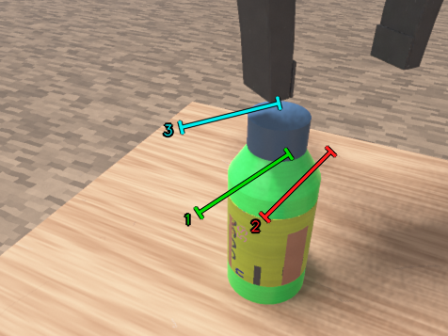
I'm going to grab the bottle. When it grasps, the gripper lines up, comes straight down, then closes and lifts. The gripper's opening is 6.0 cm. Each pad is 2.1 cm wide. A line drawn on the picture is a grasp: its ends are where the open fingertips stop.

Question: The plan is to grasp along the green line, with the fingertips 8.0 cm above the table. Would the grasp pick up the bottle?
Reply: No.
